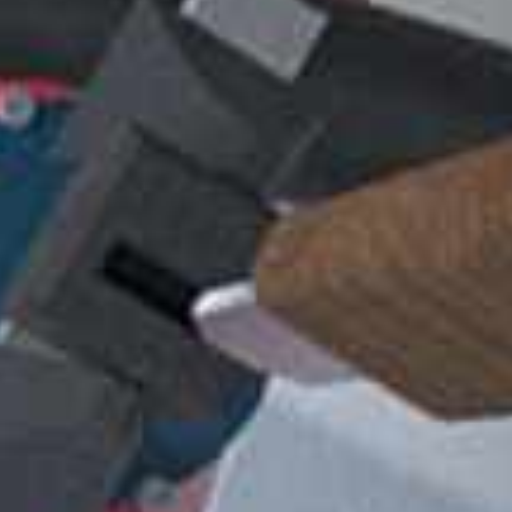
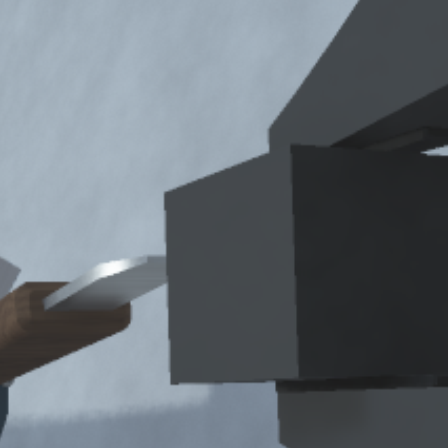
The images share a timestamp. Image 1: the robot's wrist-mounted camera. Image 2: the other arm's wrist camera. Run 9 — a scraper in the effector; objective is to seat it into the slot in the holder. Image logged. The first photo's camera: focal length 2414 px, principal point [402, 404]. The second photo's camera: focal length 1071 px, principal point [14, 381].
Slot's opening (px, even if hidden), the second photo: [247, 270]
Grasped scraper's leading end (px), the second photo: [160, 258]
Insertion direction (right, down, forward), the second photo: [0.37, -0.03, -0.93]
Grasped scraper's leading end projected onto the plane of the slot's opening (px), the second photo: [267, 229]
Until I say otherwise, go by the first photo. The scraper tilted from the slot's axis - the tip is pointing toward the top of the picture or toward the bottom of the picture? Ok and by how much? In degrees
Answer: 3° down
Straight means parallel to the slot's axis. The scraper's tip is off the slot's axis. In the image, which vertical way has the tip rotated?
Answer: Down
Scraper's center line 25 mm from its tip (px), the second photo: [97, 294]
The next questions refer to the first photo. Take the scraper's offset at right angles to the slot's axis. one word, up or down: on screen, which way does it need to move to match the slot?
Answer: up
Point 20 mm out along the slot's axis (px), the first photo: [211, 286]
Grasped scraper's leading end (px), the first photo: [227, 347]
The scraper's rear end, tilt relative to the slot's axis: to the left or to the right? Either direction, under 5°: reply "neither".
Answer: Right
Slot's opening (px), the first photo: [169, 294]
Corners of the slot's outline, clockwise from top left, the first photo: [117, 235], [243, 312], [221, 352], [94, 275]
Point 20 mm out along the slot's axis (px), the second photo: [165, 288]
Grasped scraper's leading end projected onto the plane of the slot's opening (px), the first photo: [171, 351]
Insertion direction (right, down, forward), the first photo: [-0.29, -0.01, 0.96]
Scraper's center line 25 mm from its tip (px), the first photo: [326, 327]
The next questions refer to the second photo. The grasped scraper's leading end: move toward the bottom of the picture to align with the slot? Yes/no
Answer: Yes
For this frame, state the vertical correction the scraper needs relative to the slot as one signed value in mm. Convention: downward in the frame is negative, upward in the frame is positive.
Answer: -4.2 mm
